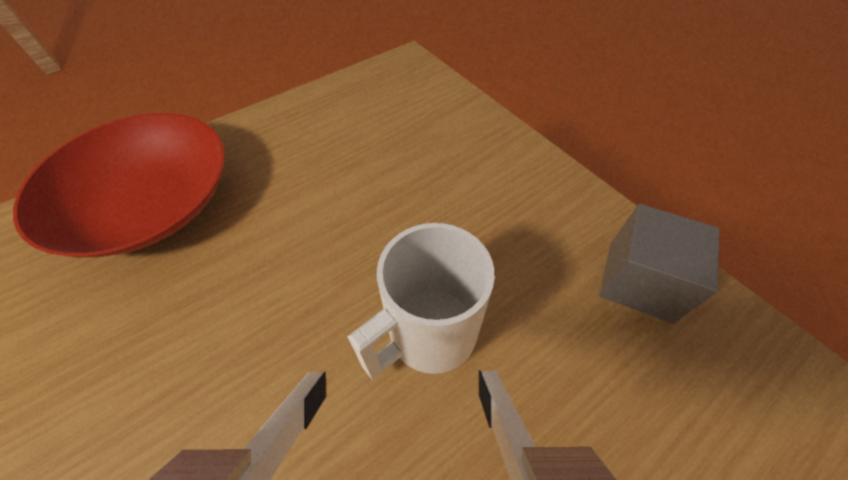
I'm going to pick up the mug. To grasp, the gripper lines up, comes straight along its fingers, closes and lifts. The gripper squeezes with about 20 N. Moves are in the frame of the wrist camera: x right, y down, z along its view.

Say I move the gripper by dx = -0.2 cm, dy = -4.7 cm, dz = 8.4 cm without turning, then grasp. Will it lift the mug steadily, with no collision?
Yes.

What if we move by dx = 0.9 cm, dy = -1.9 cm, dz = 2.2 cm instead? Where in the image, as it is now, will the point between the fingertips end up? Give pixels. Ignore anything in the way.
[424, 324]

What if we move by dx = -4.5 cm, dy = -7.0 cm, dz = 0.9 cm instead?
[298, 212]

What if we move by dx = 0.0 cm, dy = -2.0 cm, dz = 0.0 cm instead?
[402, 334]

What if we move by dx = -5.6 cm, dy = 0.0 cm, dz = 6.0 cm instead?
[308, 343]
